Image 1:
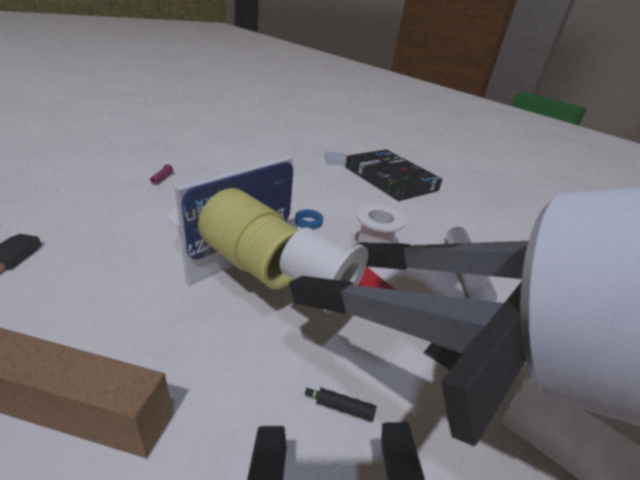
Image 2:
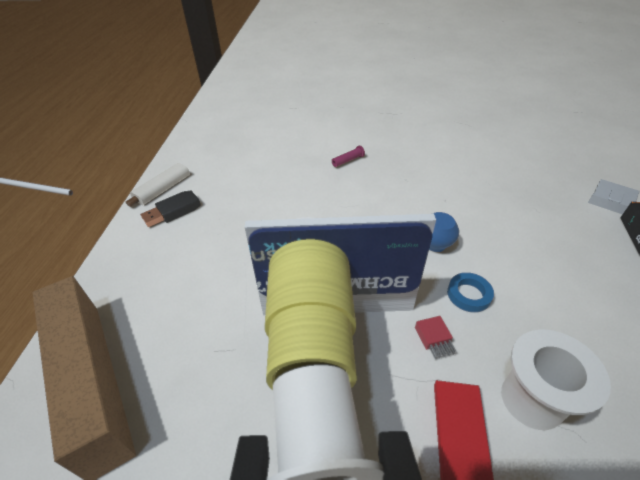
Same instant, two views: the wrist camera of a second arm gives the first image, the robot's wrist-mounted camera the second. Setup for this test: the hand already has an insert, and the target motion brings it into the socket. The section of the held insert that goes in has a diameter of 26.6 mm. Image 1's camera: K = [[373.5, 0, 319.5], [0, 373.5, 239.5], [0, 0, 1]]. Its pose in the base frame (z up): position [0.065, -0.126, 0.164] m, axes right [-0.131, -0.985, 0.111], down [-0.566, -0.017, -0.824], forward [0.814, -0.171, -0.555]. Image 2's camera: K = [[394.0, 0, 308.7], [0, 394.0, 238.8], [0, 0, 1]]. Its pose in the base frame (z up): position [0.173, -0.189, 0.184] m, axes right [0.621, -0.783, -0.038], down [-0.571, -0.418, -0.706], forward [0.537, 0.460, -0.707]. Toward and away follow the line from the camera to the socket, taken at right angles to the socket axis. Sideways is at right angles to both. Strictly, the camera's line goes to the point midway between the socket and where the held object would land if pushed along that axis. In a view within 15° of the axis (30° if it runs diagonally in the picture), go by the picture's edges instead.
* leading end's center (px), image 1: x=297, y=251
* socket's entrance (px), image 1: x=288, y=261
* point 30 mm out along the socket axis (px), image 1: x=330, y=290
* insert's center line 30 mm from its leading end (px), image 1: x=345, y=279
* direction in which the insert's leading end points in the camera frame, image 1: [-0.79, -0.43, 0.43]
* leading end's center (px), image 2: x=311, y=383
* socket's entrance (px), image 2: x=311, y=380
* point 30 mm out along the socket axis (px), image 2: x=313, y=470
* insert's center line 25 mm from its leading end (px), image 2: x=321, y=462
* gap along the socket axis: 6 mm
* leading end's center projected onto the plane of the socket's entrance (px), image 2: x=310, y=368
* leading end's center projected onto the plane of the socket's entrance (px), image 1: x=289, y=246
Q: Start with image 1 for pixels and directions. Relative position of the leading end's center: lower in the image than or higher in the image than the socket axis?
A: higher
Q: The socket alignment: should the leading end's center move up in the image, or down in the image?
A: down
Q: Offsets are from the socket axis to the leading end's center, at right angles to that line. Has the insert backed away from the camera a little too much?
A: No
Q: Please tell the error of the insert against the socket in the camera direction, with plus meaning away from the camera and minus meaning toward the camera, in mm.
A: -7 mm
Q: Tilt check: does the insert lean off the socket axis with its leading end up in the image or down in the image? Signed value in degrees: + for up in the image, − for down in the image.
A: -3
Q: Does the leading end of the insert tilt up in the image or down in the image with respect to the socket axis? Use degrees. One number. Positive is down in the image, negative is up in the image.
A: 3
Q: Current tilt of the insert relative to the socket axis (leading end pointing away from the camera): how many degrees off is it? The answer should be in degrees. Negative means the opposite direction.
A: -6
